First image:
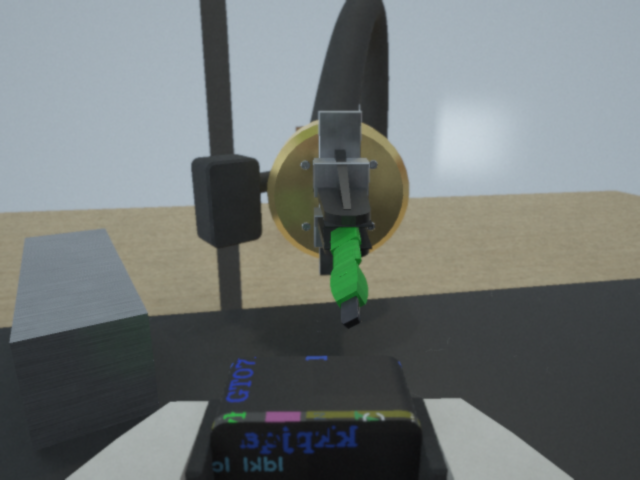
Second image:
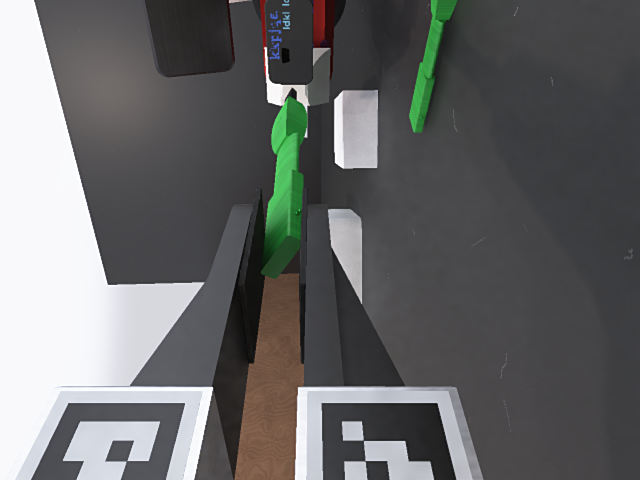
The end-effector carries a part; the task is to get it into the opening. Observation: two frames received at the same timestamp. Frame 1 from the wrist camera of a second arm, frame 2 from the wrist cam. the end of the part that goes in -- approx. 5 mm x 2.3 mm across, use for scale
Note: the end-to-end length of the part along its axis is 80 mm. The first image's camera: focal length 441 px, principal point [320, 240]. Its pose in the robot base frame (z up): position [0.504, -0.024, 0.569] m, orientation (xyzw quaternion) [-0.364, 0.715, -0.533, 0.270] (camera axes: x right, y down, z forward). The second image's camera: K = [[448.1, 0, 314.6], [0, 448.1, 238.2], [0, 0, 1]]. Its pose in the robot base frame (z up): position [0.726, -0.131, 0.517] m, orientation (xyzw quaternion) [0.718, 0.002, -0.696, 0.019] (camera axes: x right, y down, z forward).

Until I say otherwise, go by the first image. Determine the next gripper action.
Tilt the part's back end 2° left, pivoting on its tip. Roll it 31° counterclockwise, as seen from its back end. Shift the part 4 mm left and 4 mm toward the camera. Then slide it straight in.
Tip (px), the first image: [352, 323]
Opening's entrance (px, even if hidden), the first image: [340, 388]
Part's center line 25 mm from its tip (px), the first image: [348, 282]
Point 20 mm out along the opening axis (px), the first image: [335, 330]
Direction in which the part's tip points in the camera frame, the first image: [-0.03, 0.31, -0.95]
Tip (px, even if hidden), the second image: [291, 94]
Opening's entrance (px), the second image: [285, 55]
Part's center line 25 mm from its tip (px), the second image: [289, 128]
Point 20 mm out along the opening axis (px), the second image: [282, 71]
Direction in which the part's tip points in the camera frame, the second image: [-0.02, -0.64, 0.77]
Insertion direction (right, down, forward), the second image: [0.00, -0.60, 0.80]
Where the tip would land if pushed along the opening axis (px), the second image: [294, 68]
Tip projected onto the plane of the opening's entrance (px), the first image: [365, 402]
